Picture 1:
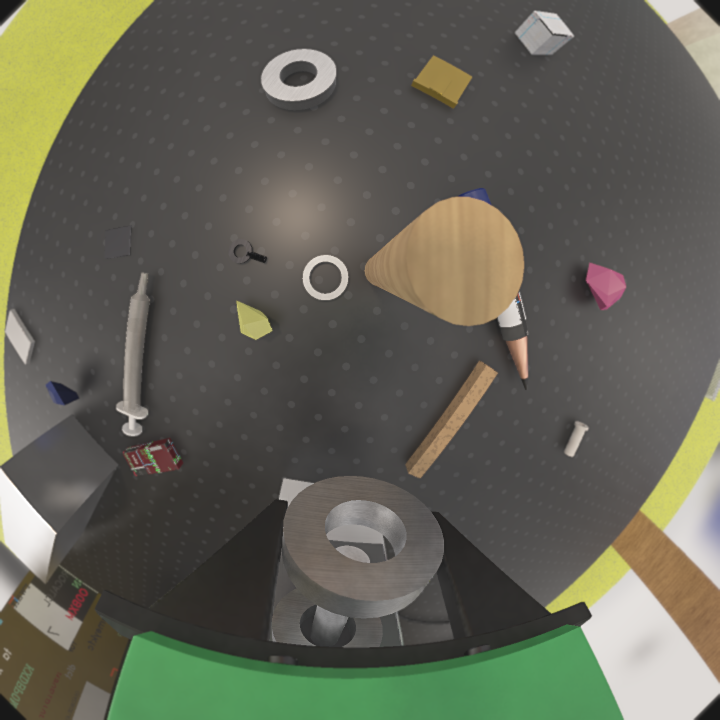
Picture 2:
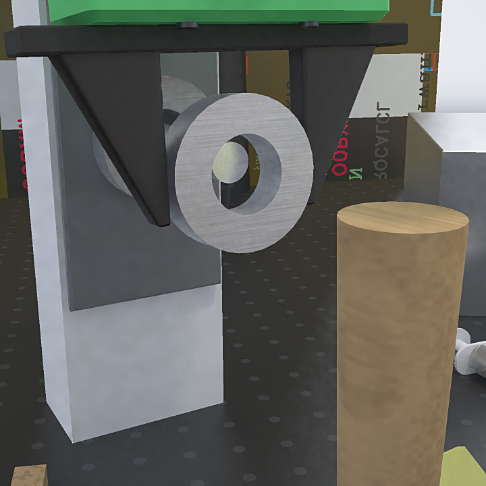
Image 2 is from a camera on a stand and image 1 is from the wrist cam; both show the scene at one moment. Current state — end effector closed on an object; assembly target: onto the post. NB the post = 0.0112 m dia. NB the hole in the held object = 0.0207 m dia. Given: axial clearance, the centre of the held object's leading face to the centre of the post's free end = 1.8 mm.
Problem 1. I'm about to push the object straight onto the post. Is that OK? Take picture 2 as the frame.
No. Swing the object's tail end 5 deg down in the image, pivoting on its leading end. Then guide it straight on.

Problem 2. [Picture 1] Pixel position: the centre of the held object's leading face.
(358, 552)

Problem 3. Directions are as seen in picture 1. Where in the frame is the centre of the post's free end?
(349, 560)

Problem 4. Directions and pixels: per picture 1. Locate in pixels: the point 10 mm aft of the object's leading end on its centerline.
(365, 531)

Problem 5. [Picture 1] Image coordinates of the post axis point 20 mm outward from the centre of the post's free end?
(365, 510)

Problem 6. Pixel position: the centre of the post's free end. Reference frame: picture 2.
(230, 162)

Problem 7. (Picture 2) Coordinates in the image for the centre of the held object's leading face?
(227, 171)

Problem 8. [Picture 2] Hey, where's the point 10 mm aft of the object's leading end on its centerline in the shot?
(245, 174)

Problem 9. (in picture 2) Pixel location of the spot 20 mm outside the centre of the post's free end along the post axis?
(268, 175)

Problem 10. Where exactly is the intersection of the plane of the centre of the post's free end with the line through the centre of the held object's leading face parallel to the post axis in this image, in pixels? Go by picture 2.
(223, 170)

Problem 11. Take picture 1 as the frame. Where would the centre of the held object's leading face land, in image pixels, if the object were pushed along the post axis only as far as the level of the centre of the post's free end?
(356, 556)
